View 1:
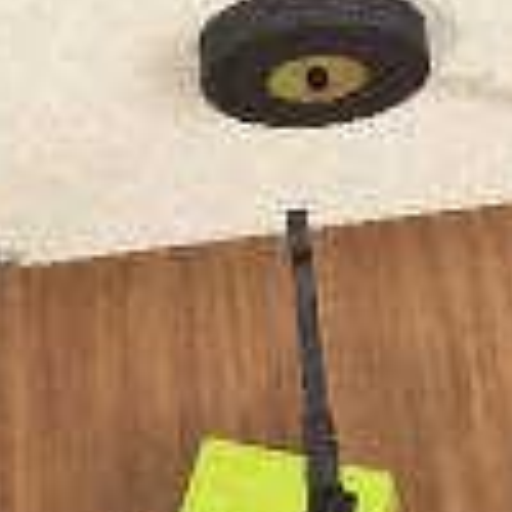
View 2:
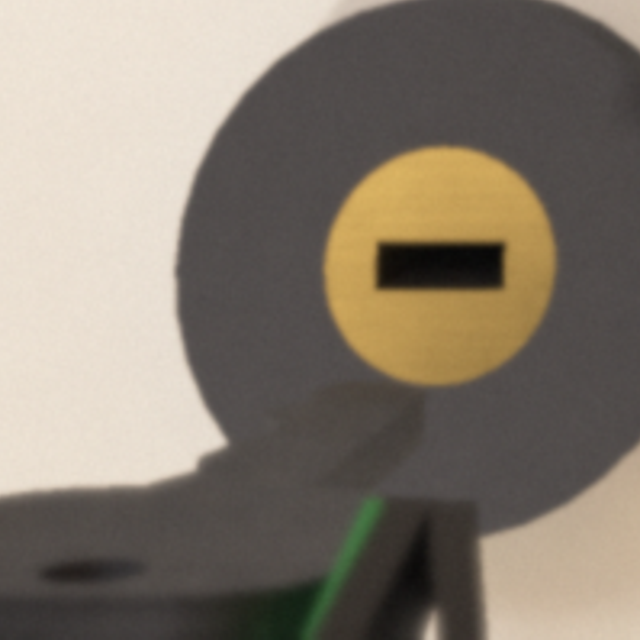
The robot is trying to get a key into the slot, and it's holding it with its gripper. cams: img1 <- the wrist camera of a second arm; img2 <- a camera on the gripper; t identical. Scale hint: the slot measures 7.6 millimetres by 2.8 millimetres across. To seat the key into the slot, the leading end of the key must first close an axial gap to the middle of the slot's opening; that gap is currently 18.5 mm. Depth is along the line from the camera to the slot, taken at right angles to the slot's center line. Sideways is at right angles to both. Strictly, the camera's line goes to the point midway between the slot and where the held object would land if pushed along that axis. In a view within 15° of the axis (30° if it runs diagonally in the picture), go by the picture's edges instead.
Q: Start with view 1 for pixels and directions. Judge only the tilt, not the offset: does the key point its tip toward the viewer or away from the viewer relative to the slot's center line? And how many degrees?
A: 3 deg toward
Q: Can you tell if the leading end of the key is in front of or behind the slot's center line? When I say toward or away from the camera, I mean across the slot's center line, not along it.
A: behind
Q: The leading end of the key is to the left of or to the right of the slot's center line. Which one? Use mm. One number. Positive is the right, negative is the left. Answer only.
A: -4.5
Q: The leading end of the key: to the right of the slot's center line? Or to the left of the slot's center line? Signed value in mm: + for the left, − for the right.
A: +4.5
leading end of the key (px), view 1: (296, 211)
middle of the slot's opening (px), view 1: (317, 79)
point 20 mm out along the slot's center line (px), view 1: (331, 214)
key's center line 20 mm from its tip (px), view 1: (311, 357)
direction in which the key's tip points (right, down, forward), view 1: [-0.17, -0.91, 0.38]
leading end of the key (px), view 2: (365, 406)
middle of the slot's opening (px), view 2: (440, 265)
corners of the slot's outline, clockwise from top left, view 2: (376, 241), (506, 240), (504, 289), (374, 291)
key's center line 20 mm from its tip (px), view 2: (261, 487)
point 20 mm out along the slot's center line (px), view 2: (339, 321)
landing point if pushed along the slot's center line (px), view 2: (456, 346)
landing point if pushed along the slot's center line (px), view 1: (284, 86)
